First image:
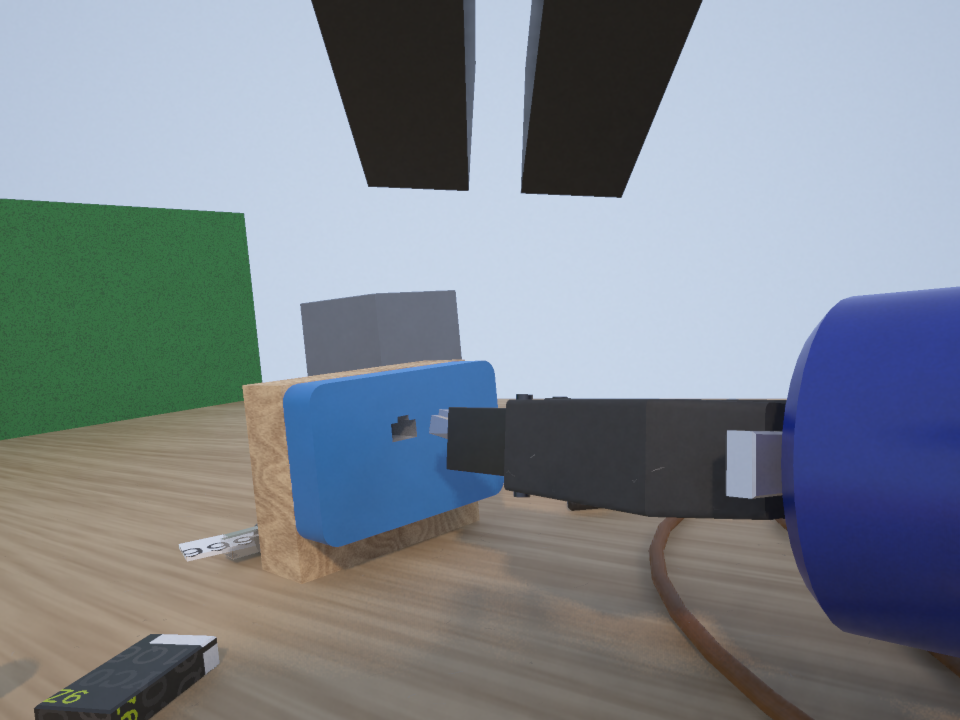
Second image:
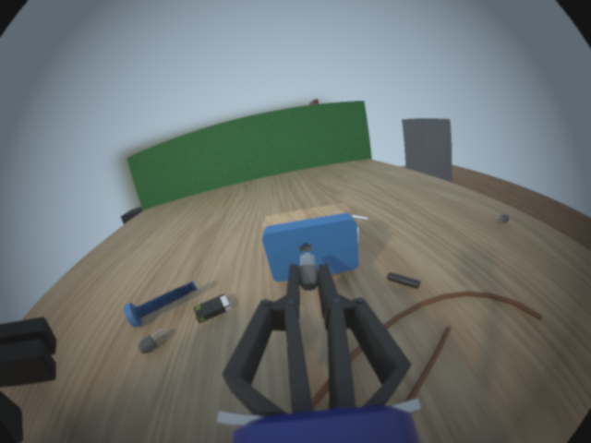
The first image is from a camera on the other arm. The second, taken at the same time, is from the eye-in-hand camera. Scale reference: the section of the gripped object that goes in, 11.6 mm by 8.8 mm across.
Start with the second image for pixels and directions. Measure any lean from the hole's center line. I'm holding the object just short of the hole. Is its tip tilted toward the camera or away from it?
Toward the camera.

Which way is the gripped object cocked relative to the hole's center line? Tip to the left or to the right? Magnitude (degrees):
1.3° right

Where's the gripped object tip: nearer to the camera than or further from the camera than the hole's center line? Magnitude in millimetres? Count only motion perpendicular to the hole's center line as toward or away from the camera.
3.3 mm nearer

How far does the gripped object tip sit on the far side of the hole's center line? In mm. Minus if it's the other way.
-3.3

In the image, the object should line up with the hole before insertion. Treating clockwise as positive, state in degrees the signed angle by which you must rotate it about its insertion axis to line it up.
-10.4°

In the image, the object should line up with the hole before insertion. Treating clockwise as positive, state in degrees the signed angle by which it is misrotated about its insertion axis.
+10.4°
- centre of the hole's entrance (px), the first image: (404, 430)
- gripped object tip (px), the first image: (442, 424)
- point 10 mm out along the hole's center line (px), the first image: (420, 431)
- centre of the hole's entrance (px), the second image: (305, 248)
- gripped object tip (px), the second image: (306, 257)
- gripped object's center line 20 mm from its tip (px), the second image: (308, 273)
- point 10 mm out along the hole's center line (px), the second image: (306, 253)
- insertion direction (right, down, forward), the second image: [0.00, -0.41, 0.91]
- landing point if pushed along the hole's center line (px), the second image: (305, 245)
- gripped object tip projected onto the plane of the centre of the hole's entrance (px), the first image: (403, 421)
